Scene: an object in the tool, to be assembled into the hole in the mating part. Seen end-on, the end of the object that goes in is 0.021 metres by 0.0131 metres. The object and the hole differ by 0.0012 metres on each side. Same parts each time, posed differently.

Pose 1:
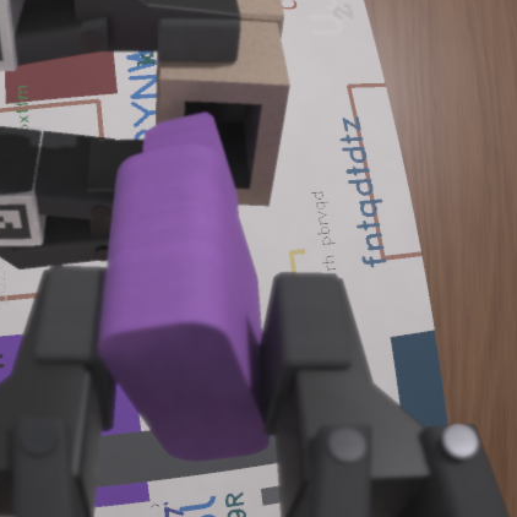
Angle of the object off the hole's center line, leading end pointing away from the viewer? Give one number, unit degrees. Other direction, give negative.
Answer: 0

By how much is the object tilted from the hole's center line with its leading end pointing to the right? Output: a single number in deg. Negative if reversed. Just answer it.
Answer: 0

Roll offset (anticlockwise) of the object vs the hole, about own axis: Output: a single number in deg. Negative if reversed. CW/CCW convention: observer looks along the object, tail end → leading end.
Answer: 18

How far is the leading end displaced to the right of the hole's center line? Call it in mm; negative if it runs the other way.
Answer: -5.4

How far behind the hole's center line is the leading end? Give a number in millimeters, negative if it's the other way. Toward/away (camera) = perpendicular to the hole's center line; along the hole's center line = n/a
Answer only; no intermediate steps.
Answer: -4.4

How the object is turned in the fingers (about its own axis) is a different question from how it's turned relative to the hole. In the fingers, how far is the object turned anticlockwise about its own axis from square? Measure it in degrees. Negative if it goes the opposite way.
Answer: 17

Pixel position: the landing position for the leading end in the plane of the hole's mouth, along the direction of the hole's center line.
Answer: x=193, y=131

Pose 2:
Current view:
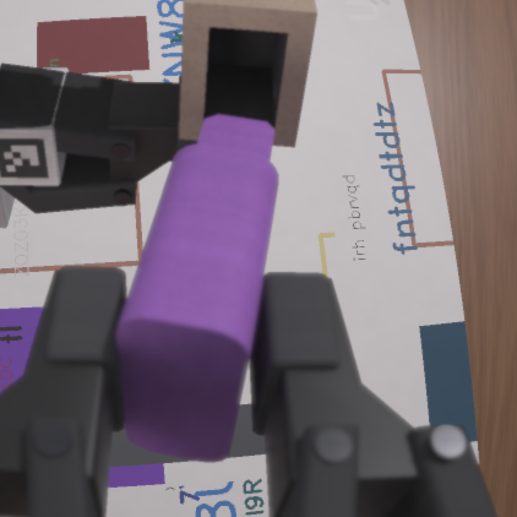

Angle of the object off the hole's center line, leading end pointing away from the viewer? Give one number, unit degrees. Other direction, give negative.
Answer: -1

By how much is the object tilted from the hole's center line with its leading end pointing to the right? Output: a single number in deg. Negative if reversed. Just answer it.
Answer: 8

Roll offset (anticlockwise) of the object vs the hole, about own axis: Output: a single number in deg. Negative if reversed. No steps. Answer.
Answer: 0

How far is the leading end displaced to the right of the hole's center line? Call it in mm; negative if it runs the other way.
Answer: -0.8

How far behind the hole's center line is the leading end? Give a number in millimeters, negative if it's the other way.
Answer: 9.3

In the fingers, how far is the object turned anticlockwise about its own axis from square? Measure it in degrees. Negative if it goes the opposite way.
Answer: 0

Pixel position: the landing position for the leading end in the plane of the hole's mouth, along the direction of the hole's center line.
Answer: x=239, y=116

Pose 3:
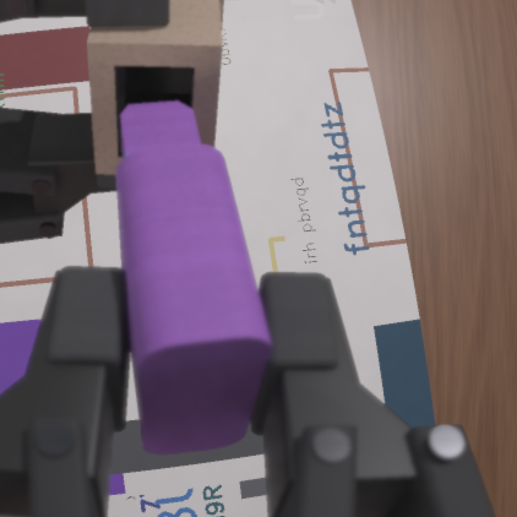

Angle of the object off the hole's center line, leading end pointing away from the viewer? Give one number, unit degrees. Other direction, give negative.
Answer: -5

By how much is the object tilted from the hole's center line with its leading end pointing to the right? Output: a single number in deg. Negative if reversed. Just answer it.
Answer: -9

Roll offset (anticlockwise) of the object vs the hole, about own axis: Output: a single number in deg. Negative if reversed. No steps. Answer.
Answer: 0

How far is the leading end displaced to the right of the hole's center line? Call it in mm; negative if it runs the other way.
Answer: 0.0

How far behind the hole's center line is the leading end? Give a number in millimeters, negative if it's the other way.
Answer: 0.1

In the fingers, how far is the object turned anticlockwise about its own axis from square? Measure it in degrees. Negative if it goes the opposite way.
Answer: 0

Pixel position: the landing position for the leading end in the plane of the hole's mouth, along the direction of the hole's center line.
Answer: x=154, y=114

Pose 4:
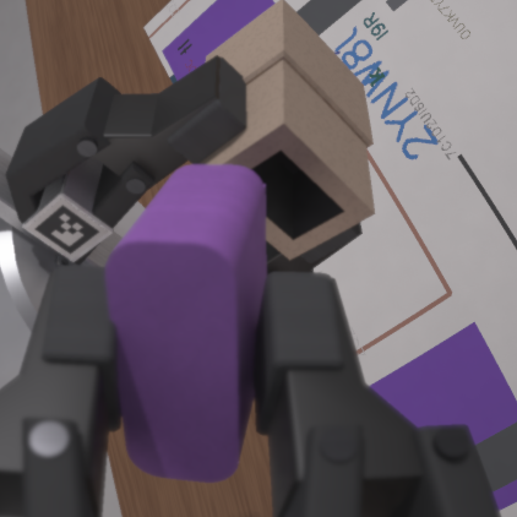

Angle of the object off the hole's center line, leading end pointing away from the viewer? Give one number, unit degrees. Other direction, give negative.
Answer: 23

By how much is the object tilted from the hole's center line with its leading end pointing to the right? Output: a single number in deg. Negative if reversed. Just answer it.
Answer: 6

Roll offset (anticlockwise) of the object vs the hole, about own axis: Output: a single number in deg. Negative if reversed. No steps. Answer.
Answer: -38

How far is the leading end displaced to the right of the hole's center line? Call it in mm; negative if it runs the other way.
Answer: -10.6

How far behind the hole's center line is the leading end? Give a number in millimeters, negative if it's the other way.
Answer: -2.6

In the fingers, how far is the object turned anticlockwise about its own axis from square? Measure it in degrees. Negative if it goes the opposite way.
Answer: 5

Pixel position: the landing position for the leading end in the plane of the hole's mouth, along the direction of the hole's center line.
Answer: x=240, y=187

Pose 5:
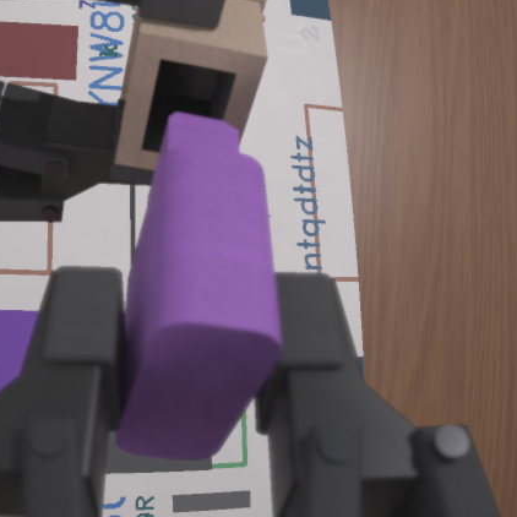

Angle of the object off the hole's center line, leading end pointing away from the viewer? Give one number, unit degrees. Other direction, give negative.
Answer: -2

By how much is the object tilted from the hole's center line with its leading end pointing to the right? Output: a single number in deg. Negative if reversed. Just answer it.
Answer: -1

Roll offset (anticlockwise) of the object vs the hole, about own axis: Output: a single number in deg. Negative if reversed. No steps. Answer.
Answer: -1

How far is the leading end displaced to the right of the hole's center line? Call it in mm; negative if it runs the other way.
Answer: 1.1

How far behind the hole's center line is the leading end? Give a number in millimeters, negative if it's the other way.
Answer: 2.6

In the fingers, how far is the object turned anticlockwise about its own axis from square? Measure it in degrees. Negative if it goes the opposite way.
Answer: -11

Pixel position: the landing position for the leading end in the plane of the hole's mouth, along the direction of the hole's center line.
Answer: x=191, y=123

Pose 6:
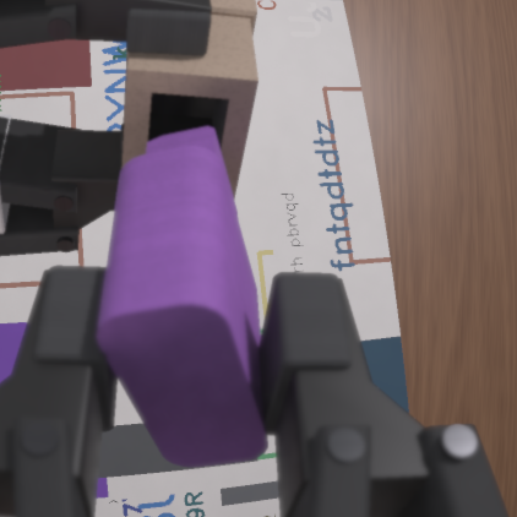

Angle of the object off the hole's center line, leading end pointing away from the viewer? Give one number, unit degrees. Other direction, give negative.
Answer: 5

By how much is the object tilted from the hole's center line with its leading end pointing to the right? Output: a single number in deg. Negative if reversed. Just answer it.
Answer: 0

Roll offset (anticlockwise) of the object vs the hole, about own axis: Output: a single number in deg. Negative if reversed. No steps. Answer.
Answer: 20

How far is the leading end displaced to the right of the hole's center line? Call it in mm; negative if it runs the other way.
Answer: 2.0

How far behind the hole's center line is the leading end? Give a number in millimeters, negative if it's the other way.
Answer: 1.3

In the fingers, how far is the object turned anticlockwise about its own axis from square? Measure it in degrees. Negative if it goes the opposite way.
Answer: 17

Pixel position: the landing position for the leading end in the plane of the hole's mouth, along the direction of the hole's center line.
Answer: x=194, y=145
